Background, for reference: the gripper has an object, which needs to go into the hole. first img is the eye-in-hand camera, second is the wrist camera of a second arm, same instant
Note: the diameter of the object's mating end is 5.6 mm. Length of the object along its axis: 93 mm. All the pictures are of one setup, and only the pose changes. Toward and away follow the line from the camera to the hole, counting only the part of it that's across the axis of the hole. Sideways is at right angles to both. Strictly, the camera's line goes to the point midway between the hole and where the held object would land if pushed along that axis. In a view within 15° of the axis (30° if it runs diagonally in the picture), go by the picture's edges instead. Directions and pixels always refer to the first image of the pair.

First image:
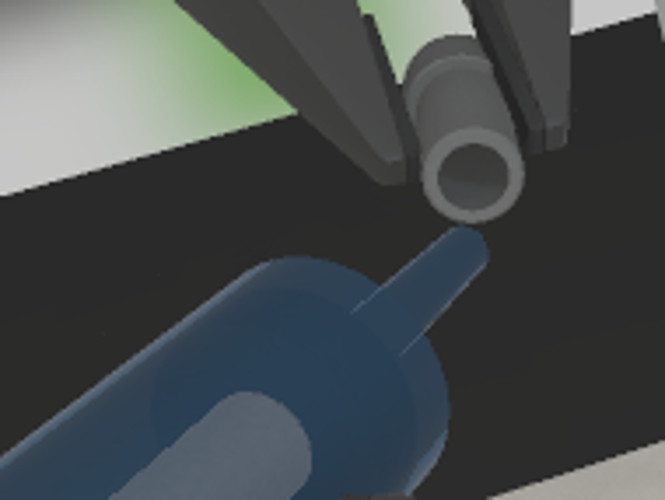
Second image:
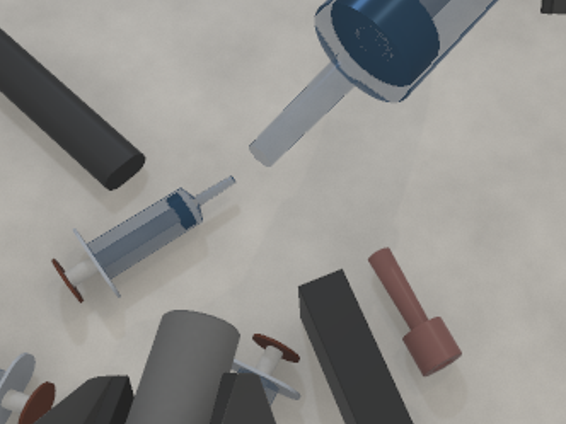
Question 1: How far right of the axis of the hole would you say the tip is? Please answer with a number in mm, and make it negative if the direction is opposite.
-2
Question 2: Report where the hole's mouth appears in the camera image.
(473, 177)
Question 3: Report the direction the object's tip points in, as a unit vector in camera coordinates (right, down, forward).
[0.38, -0.31, 0.87]

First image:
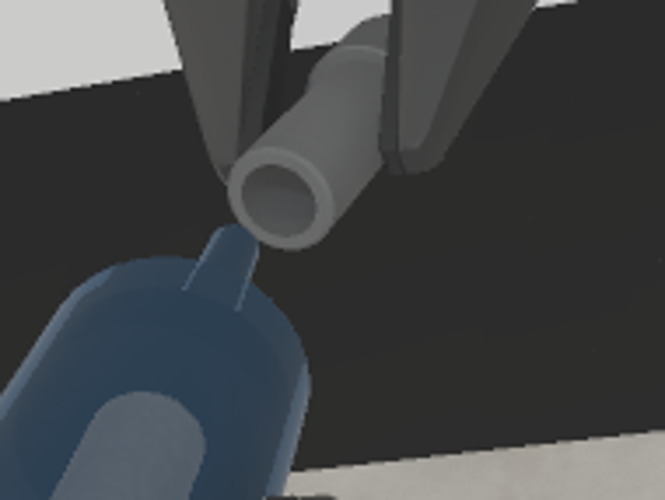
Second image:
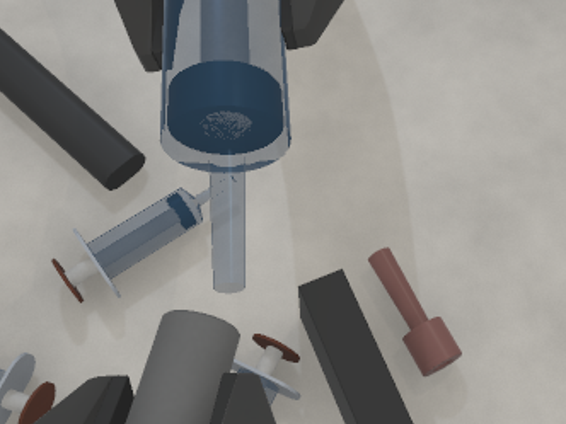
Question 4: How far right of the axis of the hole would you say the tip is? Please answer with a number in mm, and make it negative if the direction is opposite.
0
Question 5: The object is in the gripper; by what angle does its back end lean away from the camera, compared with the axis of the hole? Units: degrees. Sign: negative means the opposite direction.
-14
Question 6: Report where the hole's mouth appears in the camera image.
(278, 201)
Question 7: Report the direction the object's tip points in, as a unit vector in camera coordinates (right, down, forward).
[-0.01, -0.31, 0.95]

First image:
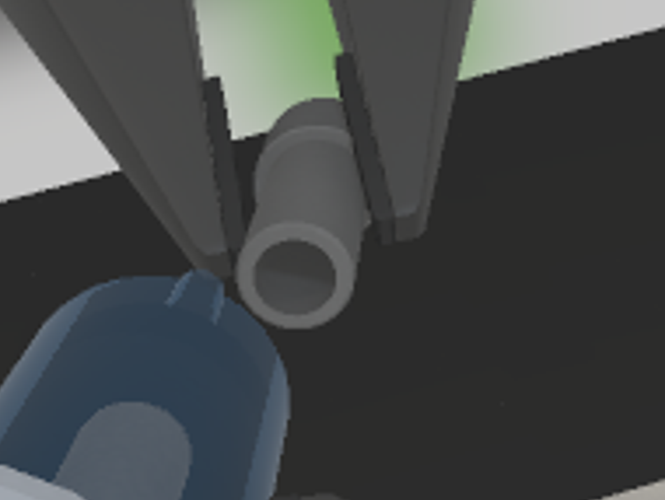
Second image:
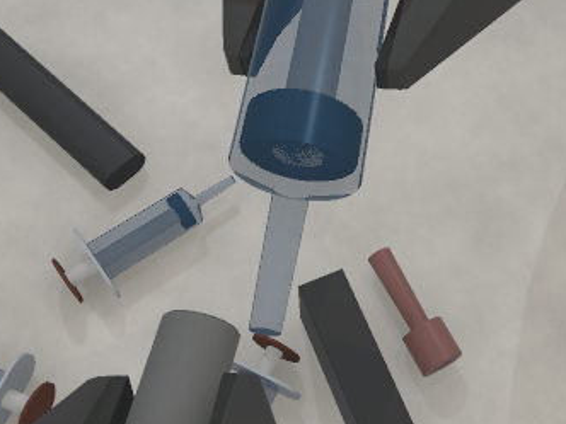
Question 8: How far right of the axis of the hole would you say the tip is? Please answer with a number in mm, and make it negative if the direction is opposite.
-8
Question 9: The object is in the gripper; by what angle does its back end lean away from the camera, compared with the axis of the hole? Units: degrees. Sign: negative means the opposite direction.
-6
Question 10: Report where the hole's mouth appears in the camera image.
(294, 278)
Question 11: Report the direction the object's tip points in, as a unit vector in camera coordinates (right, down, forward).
[-0.08, -0.20, 0.98]

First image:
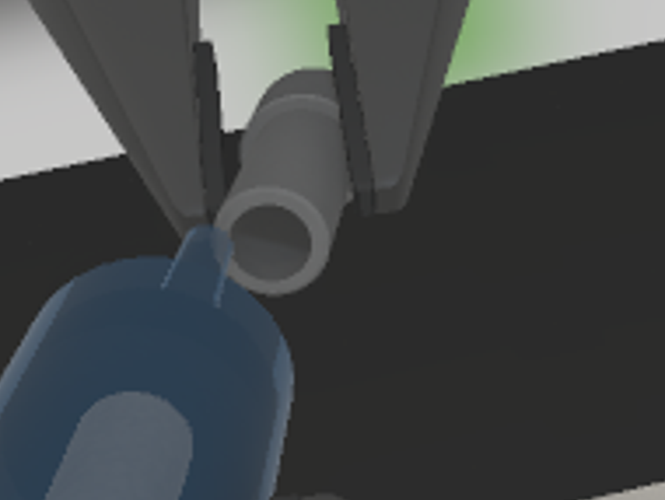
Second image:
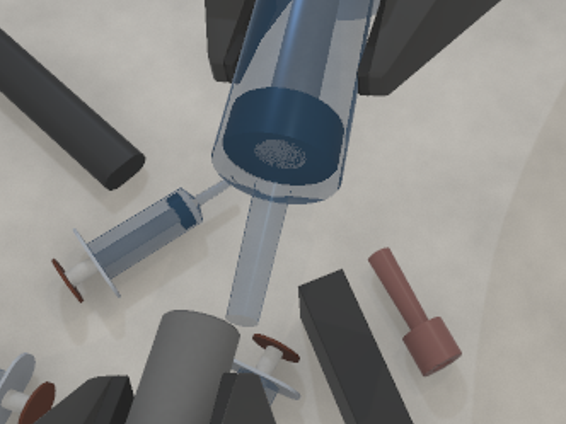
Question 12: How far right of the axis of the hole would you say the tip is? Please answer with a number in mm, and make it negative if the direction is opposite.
-5
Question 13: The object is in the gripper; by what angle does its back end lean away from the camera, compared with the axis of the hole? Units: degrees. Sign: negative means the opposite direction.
-1
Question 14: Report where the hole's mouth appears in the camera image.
(270, 243)
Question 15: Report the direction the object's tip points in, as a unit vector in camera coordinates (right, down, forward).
[-0.05, -0.30, 0.95]

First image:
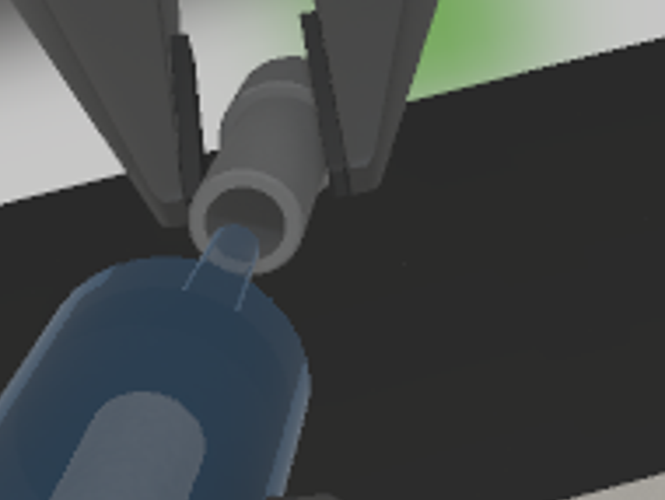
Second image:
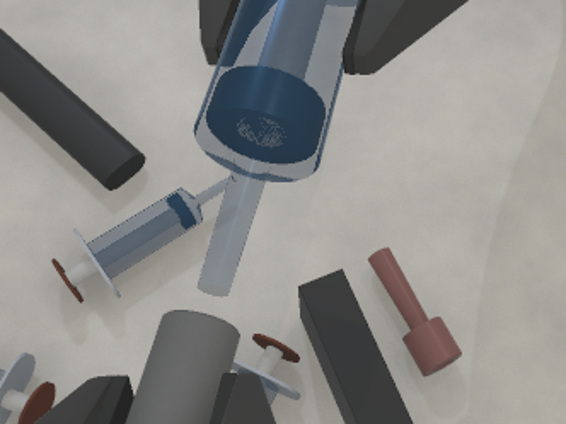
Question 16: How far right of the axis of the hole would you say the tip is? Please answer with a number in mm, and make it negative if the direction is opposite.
0
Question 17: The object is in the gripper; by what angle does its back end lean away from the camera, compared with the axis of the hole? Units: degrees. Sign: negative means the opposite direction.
0
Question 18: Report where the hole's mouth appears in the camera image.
(245, 224)
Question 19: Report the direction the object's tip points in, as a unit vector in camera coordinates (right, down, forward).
[-0.01, -0.31, 0.95]

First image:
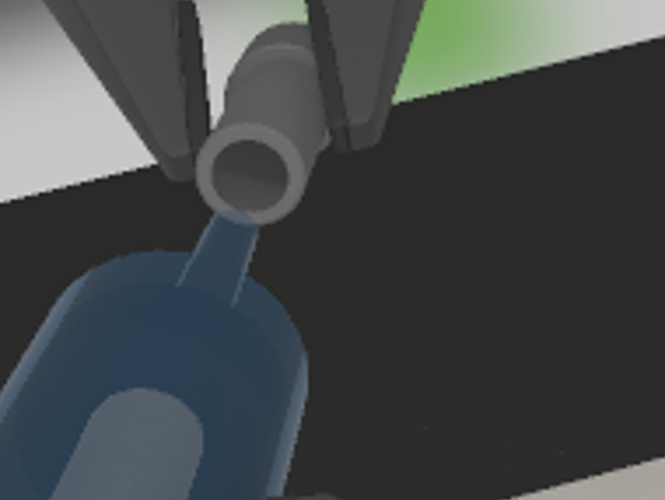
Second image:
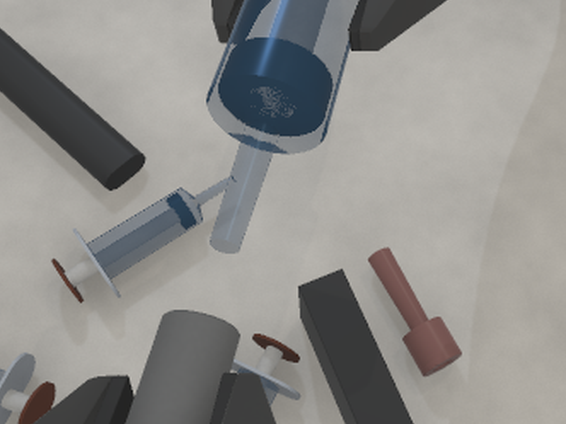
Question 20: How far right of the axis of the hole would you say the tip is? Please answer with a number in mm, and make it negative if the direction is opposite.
1
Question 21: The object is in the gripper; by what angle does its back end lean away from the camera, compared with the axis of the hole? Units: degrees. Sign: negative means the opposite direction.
2
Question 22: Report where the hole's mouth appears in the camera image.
(249, 176)
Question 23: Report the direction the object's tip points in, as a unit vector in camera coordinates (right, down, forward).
[-0.01, -0.34, 0.94]
